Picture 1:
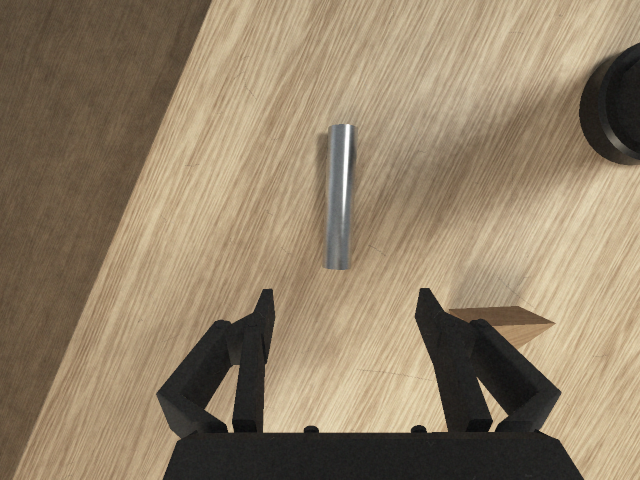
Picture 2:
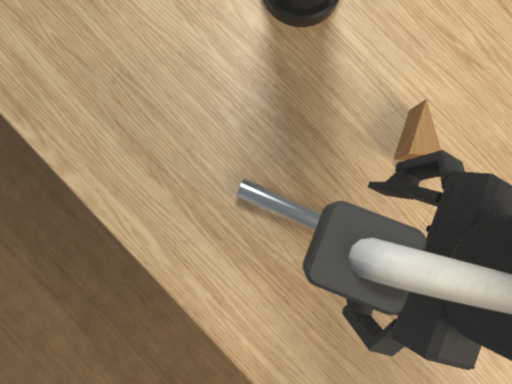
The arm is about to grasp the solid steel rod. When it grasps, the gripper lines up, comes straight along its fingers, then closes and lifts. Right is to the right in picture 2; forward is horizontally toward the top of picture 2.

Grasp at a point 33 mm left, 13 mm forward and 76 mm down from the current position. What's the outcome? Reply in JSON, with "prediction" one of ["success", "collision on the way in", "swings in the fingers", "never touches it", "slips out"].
{"prediction": "success"}
